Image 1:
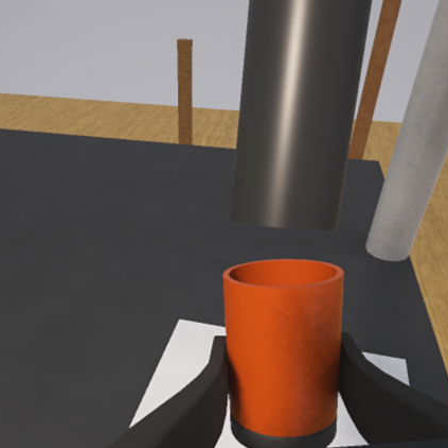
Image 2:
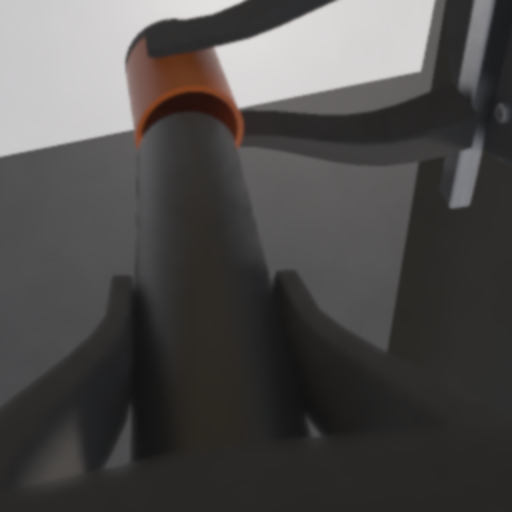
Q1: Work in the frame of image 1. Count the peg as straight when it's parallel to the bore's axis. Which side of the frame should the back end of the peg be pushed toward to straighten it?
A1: Left
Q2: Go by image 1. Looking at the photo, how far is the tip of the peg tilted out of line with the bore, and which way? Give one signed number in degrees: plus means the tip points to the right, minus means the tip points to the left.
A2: -7.1°
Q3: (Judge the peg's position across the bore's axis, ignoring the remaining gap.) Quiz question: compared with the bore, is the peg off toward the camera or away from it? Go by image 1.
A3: Away from it
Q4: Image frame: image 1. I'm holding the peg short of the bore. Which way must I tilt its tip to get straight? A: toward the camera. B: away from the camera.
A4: B
